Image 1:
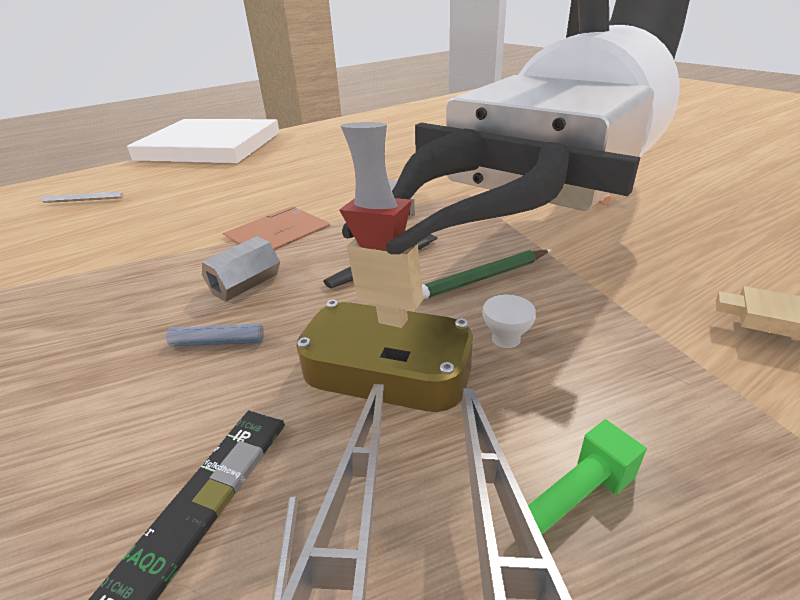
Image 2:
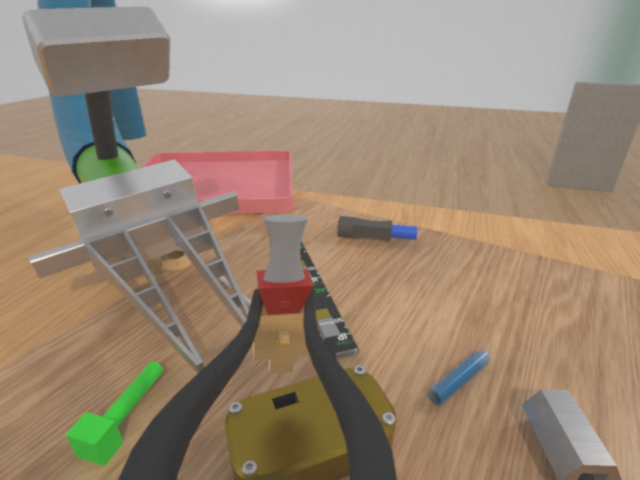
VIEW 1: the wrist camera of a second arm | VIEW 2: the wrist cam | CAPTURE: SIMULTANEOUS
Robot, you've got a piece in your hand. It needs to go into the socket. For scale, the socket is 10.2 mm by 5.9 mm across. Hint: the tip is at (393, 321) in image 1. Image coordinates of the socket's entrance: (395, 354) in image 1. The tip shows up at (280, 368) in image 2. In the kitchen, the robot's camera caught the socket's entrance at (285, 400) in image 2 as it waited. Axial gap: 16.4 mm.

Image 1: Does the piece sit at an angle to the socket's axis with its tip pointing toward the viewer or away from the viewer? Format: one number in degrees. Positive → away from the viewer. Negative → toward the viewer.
-1

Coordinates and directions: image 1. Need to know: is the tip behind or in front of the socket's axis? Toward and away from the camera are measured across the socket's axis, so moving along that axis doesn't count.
in front

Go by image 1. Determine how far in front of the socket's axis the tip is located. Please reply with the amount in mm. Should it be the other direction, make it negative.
2.0

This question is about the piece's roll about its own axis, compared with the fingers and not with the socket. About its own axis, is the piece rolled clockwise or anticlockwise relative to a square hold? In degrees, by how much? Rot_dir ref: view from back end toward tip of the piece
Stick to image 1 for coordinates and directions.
anticlockwise, 11 deg

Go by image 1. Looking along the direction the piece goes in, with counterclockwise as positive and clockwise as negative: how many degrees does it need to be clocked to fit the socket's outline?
10°

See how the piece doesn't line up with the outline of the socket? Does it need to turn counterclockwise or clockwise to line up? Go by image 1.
counterclockwise

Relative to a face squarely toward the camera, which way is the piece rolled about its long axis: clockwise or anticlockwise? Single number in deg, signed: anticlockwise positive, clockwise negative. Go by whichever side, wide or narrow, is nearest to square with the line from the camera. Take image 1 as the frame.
-33
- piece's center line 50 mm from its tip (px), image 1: (371, 179)
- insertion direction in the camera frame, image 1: [0.04, 0.82, 0.57]
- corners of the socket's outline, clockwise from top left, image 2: (271, 398), (295, 391), (299, 402), (275, 409)
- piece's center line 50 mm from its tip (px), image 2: (284, 259)
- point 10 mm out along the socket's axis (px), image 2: (284, 383)
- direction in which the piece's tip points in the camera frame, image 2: [-0.07, 0.89, 0.46]
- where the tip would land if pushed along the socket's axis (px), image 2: (282, 397)
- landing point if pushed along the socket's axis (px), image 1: (395, 358)
